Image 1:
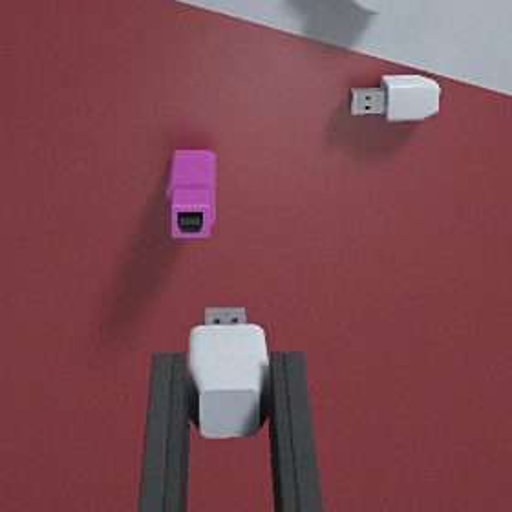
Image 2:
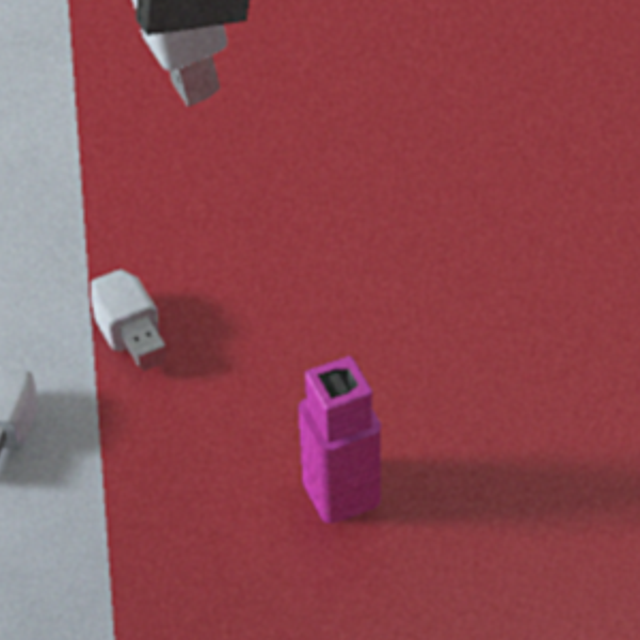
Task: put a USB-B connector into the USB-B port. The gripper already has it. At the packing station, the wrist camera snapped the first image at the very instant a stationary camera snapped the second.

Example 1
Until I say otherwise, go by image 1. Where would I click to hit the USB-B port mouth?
[190, 222]
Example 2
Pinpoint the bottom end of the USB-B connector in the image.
[225, 323]
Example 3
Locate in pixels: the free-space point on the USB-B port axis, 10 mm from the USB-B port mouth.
[189, 237]
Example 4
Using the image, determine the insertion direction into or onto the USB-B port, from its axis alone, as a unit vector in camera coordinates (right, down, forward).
[0.00, -0.37, 0.93]
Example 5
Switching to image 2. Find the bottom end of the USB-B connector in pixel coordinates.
[198, 88]
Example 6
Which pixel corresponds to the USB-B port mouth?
[338, 381]
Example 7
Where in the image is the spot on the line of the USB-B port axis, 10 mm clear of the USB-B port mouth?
[337, 353]
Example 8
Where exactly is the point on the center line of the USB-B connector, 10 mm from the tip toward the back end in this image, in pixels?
[187, 48]
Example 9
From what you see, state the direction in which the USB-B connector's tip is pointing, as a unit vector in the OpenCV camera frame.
[0.17, 0.60, 0.78]
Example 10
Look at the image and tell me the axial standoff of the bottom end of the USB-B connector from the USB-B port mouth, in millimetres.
89.4
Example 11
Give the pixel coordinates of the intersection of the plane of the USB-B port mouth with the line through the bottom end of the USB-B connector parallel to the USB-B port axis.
[230, 383]
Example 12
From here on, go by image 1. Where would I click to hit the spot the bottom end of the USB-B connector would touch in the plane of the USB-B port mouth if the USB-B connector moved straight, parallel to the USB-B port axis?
[221, 157]
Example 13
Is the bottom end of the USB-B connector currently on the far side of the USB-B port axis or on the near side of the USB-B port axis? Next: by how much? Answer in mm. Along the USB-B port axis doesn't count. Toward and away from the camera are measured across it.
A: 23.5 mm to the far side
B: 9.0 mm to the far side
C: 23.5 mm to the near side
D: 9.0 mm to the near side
C
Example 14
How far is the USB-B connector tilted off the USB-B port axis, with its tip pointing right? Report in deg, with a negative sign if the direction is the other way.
0
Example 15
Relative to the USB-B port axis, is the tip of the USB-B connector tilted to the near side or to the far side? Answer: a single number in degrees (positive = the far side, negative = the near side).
6
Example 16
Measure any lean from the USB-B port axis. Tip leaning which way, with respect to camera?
Away from the camera.
